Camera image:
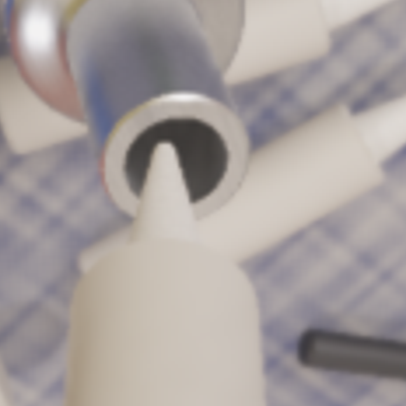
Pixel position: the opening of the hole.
(176, 163)

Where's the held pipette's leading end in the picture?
(164, 151)

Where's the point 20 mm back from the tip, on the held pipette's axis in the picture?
(164, 259)

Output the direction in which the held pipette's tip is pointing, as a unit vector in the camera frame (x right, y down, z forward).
[0.00, -0.63, 0.77]

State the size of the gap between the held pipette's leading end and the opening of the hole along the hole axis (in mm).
2.8 mm

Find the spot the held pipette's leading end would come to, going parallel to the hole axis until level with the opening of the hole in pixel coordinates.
(160, 138)

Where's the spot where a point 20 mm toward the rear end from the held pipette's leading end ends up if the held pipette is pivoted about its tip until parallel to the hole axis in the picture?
(199, 255)

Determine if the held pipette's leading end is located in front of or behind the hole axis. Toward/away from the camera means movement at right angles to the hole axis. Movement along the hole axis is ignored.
in front

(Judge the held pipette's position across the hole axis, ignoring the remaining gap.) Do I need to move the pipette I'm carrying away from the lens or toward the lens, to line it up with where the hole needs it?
I need to move it away from the lens.

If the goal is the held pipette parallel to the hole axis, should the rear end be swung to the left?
no

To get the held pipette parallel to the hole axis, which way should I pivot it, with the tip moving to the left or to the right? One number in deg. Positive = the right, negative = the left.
-10
